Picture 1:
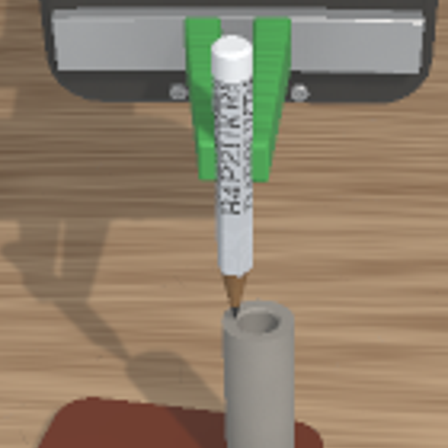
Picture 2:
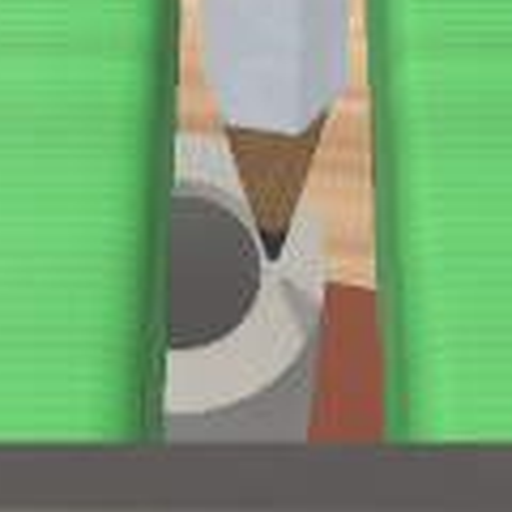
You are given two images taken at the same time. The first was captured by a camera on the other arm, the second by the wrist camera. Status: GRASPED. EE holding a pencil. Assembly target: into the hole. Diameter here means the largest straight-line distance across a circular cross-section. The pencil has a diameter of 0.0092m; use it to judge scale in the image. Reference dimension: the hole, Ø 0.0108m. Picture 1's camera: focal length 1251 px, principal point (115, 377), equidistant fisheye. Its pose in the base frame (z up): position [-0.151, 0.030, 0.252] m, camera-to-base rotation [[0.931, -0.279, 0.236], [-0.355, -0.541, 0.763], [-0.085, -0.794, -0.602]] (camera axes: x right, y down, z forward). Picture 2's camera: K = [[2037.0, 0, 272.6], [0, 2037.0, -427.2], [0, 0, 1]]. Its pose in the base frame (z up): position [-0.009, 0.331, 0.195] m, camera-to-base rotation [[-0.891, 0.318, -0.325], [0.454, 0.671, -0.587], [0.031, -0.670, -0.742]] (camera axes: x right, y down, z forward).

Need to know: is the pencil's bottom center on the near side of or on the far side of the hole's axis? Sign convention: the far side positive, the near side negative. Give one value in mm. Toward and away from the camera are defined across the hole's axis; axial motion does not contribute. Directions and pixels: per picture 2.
+0.3
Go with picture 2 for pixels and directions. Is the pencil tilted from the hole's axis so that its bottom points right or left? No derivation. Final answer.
right
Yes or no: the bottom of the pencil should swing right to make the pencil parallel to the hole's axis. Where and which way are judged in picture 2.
no
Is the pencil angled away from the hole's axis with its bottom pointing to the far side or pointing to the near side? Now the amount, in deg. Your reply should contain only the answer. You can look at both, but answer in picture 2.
near side, 10°
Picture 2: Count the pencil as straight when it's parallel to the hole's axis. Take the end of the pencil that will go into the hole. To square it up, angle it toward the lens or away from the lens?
Away from the lens
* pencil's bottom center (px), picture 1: (235, 316)
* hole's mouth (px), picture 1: (258, 320)
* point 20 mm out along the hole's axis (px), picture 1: (256, 256)
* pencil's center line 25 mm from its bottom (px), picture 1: (234, 246)
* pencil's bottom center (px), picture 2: (273, 255)
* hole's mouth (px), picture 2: (182, 266)
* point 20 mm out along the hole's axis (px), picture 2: (181, 128)
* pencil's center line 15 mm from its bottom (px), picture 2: (273, 115)
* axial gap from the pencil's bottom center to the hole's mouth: 1.4 mm
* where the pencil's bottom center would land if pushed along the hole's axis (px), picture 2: (272, 263)
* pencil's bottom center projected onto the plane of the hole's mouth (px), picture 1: (235, 321)
